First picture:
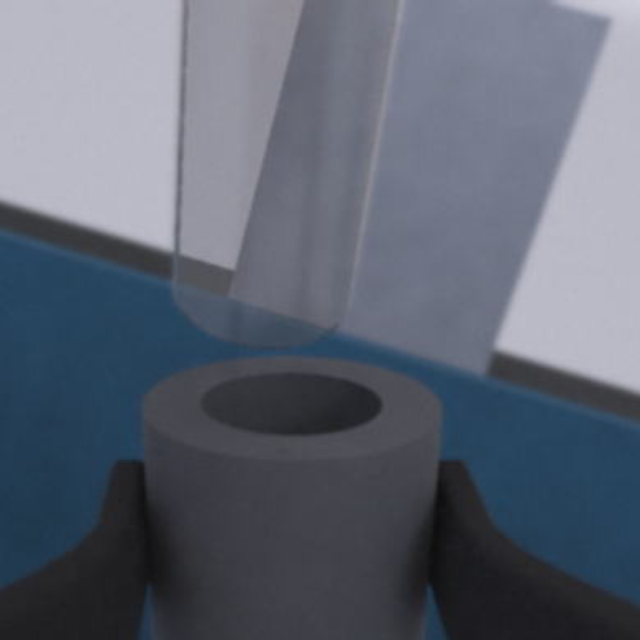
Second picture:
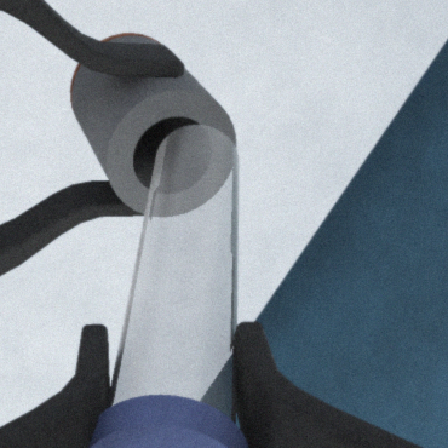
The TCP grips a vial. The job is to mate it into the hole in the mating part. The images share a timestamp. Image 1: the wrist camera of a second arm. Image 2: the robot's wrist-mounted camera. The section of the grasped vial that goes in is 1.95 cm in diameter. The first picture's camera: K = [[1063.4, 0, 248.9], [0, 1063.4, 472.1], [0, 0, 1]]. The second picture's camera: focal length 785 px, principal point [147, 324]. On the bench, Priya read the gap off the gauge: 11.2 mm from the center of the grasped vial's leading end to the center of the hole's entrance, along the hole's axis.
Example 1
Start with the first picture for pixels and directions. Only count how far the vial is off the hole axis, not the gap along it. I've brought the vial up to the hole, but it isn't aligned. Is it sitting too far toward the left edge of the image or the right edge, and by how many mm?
The left edge, 3 mm
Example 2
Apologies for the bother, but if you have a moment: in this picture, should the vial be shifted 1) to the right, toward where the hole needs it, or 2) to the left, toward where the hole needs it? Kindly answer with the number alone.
1
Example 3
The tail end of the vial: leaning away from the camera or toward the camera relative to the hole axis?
Toward
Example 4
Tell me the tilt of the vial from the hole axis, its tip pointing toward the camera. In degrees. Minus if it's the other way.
-21
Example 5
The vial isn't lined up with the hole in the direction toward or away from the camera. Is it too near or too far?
Too far
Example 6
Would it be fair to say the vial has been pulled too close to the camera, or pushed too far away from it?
pushed
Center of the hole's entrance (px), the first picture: [291, 401]
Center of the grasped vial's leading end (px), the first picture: [261, 299]
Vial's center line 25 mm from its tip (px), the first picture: [283, 78]
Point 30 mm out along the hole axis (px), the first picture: [296, 121]
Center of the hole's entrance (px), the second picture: [172, 156]
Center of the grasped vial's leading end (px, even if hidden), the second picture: [197, 162]
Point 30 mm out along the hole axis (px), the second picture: [213, 212]
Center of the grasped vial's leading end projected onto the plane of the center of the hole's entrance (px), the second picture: [183, 143]
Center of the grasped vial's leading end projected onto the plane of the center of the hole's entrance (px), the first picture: [260, 395]
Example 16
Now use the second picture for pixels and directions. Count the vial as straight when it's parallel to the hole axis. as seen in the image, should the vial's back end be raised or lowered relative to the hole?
it should be raised.
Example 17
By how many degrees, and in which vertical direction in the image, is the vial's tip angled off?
2° up
